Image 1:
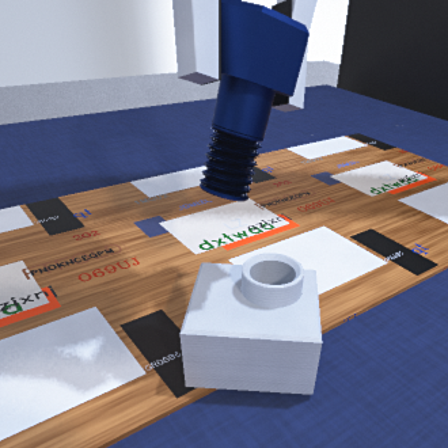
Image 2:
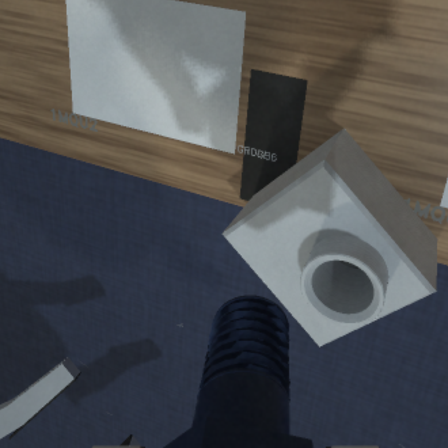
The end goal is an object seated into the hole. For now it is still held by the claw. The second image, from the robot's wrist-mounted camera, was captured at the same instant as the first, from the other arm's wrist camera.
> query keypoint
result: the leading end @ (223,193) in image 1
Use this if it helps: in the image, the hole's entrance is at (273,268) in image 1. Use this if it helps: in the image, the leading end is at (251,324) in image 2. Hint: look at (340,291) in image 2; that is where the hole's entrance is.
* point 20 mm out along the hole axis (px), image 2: (326,336)
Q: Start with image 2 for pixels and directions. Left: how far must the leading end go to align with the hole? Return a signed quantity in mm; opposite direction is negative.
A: -19.8
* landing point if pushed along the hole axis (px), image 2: (292,247)
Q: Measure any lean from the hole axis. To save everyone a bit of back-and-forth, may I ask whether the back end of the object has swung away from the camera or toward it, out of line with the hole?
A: Toward
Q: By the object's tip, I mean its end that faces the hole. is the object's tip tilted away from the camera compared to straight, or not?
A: yes
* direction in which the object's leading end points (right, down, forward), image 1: [-0.27, 0.86, 0.43]
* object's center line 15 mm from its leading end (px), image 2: (246,374)
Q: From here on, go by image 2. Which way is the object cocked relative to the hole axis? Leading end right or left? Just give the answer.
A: left
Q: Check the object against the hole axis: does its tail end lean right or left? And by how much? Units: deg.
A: right, 18 degrees
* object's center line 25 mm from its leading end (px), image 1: (239,124)
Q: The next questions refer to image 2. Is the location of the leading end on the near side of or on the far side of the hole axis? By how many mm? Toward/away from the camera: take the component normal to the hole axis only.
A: near side, 7.4 mm
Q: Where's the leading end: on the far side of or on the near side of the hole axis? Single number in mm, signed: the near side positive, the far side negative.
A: 7.4
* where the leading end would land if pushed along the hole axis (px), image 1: (225,270)
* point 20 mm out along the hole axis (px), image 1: (275,228)
